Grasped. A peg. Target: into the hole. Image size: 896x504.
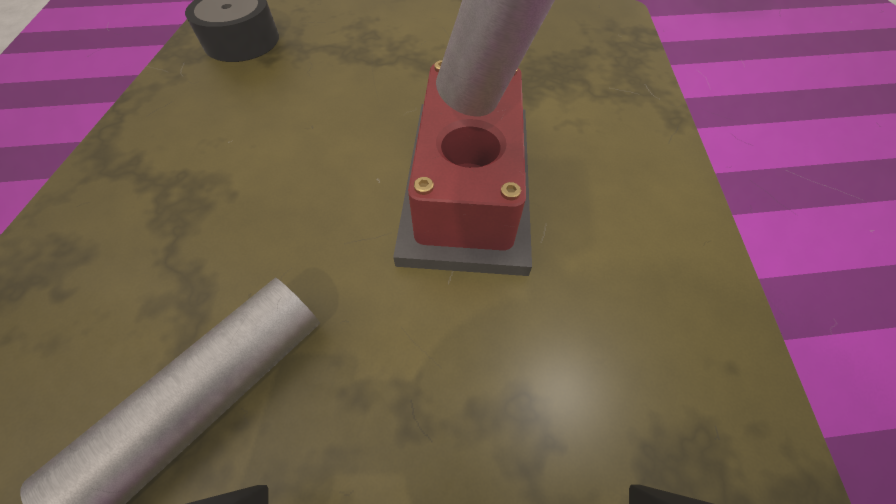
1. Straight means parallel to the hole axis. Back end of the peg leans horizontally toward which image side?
Right

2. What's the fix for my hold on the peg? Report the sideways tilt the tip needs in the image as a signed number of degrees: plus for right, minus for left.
17°

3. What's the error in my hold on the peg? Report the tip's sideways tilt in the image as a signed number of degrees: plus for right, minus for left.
-17°

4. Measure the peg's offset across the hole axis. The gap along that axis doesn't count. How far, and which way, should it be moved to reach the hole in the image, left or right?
2.3 mm right

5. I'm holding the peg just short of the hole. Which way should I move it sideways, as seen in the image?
Right.

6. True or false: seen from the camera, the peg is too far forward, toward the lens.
False

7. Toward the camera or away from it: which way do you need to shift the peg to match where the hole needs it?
Toward

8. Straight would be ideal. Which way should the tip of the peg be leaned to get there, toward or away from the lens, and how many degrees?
Toward the lens, 7°
